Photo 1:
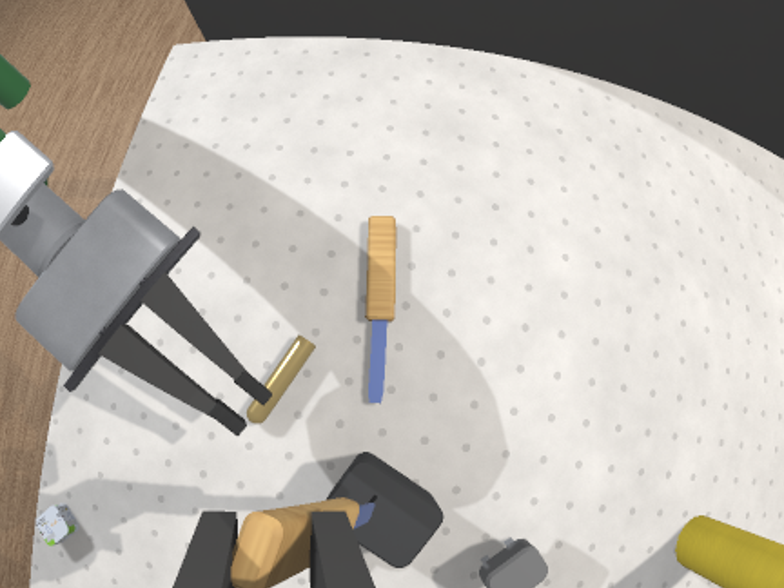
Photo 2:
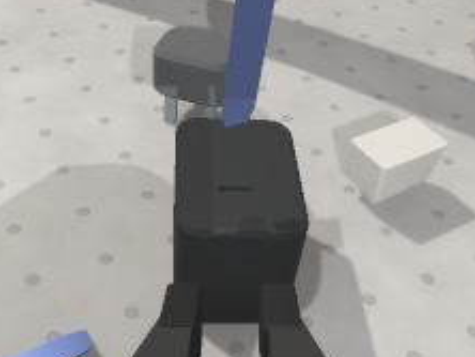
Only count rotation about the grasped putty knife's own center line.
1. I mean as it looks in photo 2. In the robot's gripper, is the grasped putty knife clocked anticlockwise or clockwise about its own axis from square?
Clockwise
